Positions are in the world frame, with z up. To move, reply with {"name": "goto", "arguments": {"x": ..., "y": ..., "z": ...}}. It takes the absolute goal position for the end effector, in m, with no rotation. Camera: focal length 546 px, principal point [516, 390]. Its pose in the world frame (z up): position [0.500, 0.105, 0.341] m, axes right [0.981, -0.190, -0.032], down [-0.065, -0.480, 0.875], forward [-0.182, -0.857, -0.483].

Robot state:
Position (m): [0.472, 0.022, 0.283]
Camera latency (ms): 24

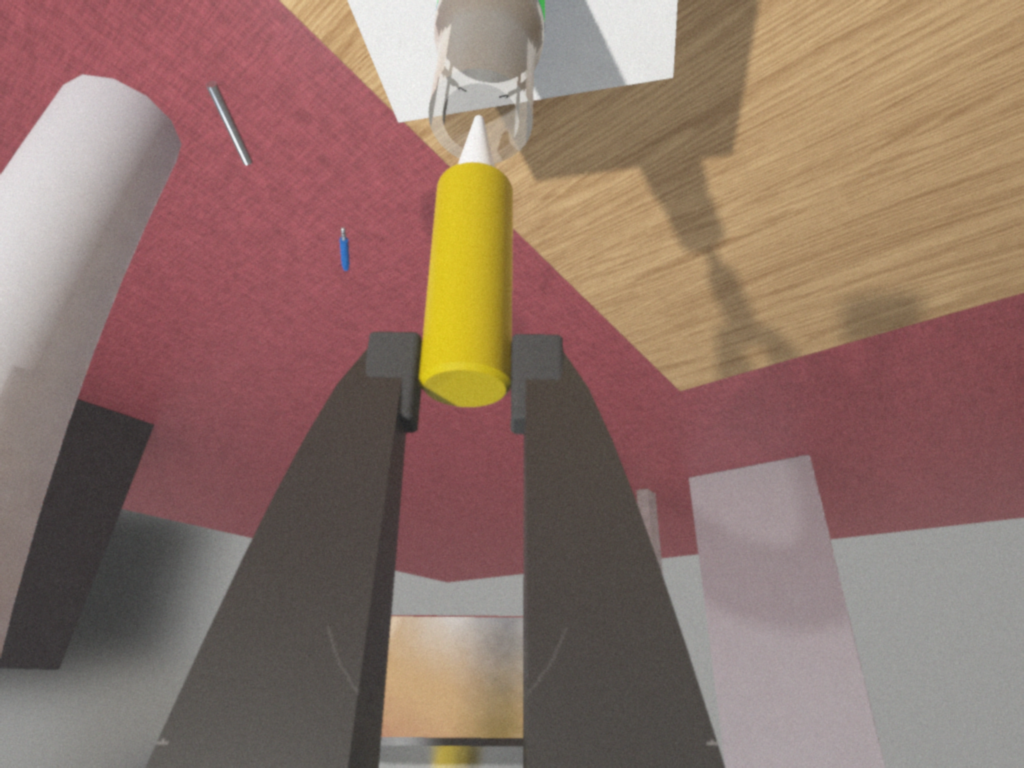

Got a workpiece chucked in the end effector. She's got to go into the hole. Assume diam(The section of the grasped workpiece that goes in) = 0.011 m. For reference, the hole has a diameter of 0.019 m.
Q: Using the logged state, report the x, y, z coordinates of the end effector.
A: [0.472, 0.022, 0.283]
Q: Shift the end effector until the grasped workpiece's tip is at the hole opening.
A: {"name": "goto", "arguments": {"x": 0.472, "y": 0.020, "z": 0.281}}
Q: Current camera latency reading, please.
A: 24 ms
